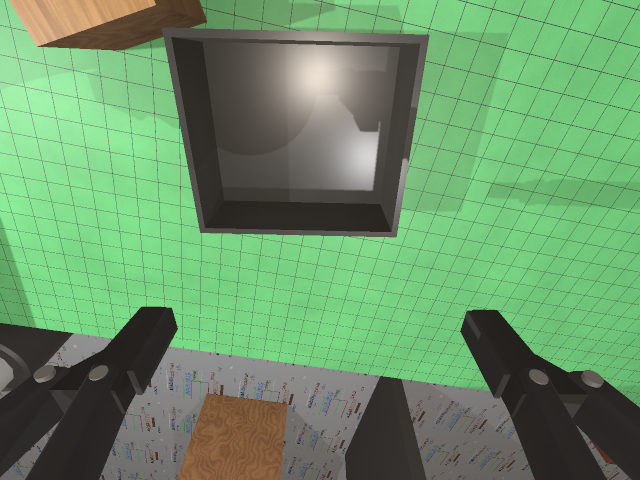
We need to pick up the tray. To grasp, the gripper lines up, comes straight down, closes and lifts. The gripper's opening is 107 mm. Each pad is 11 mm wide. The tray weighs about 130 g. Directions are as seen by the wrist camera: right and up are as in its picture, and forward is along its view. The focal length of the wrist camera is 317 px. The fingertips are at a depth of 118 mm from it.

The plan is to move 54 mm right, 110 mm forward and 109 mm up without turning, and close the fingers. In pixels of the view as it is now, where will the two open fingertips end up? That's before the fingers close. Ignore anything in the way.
[320, 129] and [469, 130]

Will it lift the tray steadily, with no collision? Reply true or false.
true

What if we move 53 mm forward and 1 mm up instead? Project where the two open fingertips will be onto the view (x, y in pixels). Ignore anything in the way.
[220, 292] and [418, 294]

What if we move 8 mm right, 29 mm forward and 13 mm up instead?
[221, 273] and [452, 275]
